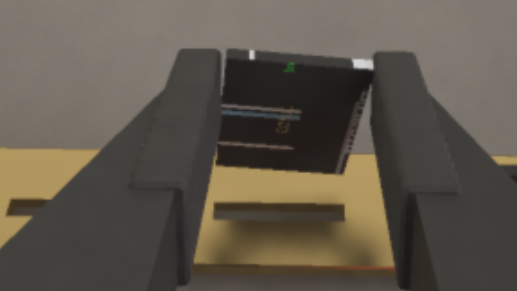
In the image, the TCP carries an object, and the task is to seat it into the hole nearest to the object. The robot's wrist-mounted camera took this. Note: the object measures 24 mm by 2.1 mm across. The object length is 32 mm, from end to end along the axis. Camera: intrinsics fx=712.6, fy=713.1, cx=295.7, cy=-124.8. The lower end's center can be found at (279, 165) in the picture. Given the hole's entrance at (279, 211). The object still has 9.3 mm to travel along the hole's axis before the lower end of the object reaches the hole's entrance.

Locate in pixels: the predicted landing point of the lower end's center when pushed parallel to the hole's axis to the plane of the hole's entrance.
(280, 187)
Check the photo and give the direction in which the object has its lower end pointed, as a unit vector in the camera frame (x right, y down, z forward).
[-0.12, 0.78, 0.61]
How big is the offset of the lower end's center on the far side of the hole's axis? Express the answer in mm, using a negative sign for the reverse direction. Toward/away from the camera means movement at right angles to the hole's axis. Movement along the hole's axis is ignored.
5
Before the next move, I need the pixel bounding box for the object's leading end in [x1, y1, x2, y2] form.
[215, 156, 343, 175]
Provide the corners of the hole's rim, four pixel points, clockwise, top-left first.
(214, 201), (344, 203), (345, 221), (212, 219)
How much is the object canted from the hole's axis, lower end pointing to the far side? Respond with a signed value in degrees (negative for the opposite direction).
-5
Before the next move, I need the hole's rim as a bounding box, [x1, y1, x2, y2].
[212, 201, 345, 221]
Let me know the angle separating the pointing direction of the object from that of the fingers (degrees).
64°
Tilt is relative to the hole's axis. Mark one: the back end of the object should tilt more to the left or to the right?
left
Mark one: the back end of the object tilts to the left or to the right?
right
